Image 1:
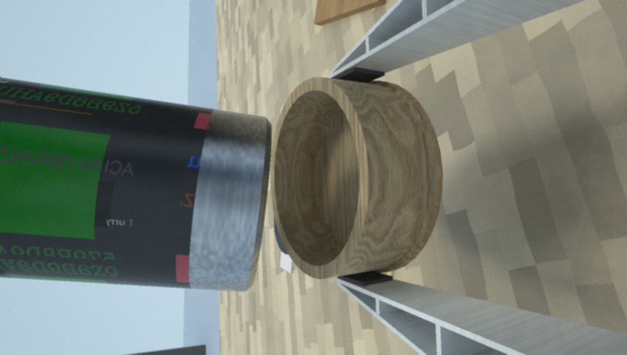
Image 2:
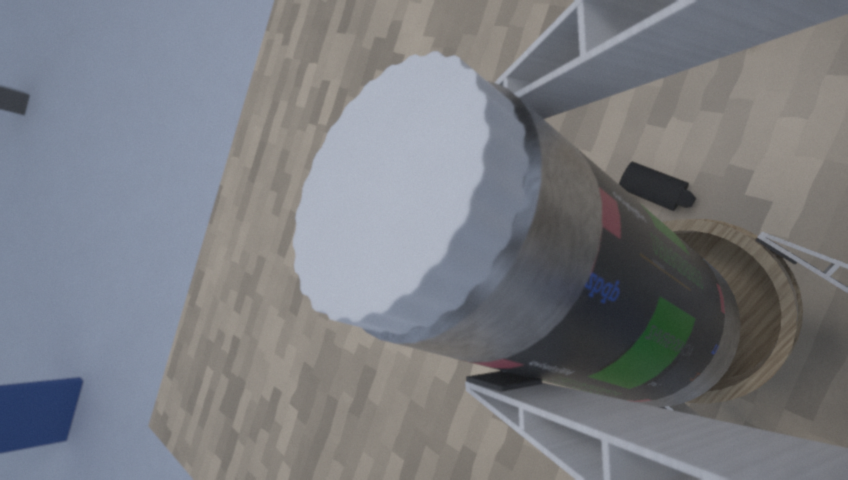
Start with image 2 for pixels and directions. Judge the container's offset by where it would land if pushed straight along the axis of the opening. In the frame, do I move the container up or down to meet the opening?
up
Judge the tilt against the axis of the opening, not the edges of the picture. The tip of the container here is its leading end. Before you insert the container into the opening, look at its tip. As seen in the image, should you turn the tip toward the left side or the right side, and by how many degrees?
The left side, 9 degrees
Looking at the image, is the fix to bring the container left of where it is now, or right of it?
The fix is to bring it right.
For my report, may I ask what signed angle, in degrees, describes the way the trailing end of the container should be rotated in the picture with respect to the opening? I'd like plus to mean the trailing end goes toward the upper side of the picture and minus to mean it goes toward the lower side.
-17°
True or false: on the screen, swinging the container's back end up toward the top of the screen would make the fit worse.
True
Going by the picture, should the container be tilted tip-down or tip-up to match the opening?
tip-up
